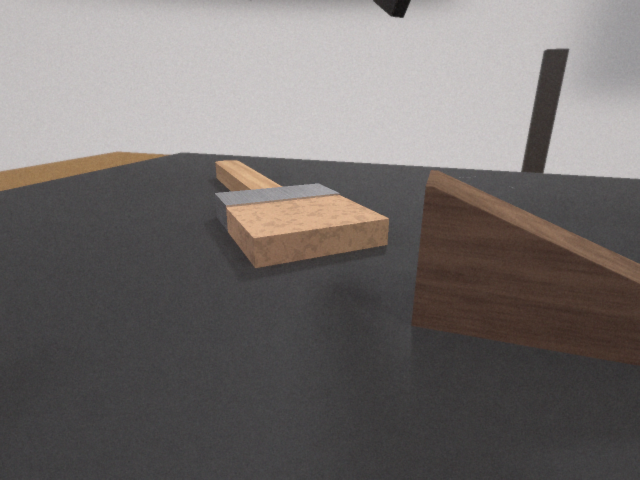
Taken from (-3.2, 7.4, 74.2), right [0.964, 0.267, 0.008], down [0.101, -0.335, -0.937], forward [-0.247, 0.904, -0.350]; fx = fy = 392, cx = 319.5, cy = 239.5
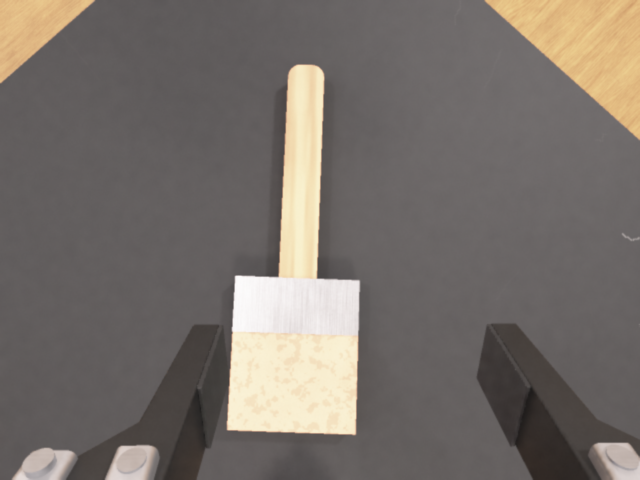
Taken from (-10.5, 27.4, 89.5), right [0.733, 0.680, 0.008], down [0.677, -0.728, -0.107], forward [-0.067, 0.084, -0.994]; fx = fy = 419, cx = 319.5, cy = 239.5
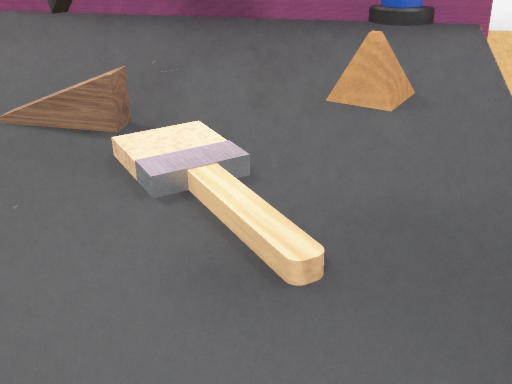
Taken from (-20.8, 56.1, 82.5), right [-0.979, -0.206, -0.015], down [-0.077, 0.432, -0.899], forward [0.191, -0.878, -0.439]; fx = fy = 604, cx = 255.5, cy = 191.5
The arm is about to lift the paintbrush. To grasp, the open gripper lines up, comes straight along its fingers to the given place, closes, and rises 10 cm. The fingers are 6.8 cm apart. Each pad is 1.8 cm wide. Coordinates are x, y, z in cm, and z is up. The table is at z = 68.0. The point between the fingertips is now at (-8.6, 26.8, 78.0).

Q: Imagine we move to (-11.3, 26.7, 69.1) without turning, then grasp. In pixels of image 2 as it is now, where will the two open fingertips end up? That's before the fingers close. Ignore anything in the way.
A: (225, 284) and (366, 284)

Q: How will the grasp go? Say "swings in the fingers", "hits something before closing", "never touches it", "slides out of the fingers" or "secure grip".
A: secure grip
